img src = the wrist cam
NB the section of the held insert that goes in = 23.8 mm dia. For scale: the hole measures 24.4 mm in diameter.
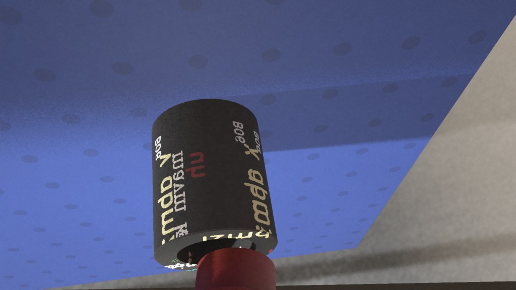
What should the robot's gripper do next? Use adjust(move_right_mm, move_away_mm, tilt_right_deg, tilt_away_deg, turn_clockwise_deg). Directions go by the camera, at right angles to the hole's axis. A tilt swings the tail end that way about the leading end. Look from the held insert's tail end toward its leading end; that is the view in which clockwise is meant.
adjust(-5.3, -1.4, 8, 17, 0)
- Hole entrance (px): (217, 252)
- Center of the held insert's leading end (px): (236, 270)
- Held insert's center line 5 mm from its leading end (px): (235, 285)
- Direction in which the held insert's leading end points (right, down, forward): [0.00, -0.66, 0.75]
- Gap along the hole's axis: 5.9 mm
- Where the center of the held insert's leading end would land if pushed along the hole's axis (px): (234, 251)
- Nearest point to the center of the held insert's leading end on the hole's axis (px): (218, 271)
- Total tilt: 19°
